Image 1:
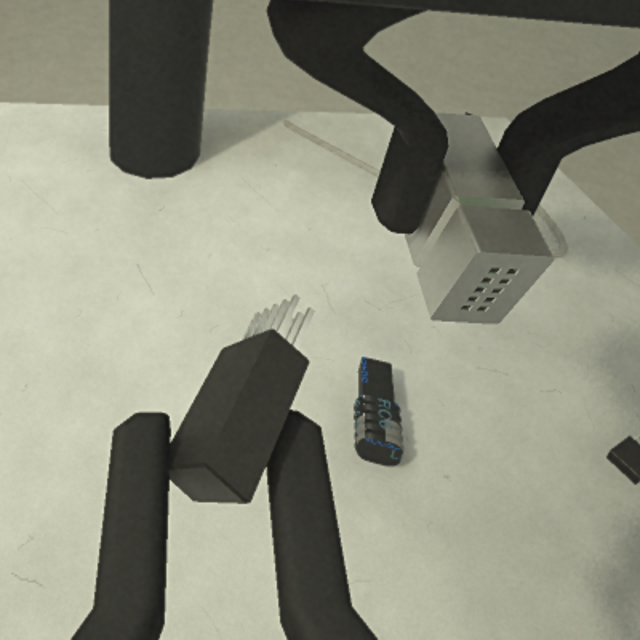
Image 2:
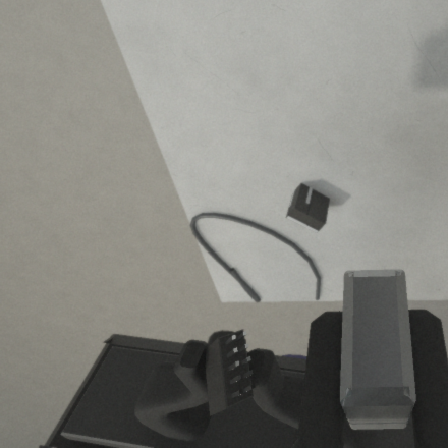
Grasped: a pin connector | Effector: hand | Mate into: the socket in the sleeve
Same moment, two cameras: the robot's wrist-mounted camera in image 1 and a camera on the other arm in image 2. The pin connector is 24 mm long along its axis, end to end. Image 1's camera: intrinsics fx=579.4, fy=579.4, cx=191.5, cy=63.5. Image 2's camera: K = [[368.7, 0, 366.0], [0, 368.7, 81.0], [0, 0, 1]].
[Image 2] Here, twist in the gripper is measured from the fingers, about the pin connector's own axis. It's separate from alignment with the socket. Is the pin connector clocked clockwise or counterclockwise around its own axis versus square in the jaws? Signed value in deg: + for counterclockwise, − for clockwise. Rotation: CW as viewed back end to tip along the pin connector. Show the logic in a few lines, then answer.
Across its tip, its midline runs from (239, 333) to (247, 391)
Square in the fingers, that would run from (251, 332) to (233, 392)
So it's rolled about 31° clockwise
Answer: -31

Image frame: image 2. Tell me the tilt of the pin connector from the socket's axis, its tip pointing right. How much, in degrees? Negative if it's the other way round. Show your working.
Tip at (243, 361)
20 mm back along its center line: (222, 375)
If it were straight, that would be at (262, 380)
The difference has a component of 38.2 px left
At about 3.87 px/mm, that's 38.2 / 3.87 = 9.9 mm
Its back end leans asin(9.9 / 20) = 30° that way, so its tip points right
Answer: 30

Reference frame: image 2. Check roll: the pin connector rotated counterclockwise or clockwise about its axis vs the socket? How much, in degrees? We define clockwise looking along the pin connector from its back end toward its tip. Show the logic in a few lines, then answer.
Across its tip, its midline runs from (239, 333) to (247, 391)
Matched to the socket, that would run from (248, 332) to (237, 393)
So it's rolled about 23° clockwise
Answer: clockwise, 23°

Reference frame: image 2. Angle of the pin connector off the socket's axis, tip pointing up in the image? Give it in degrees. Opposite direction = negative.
-2

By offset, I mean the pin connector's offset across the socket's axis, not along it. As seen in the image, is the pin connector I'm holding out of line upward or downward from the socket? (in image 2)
upward

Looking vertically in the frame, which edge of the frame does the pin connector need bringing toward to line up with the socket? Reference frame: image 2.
The bottom edge
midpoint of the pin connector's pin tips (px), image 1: (283, 311)
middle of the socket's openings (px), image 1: (488, 290)
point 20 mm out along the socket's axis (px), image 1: (553, 450)
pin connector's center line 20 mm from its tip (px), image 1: (214, 454)
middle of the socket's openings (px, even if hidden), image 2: (377, 368)
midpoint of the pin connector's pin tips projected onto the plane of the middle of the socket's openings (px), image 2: (238, 357)
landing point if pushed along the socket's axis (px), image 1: (281, 287)
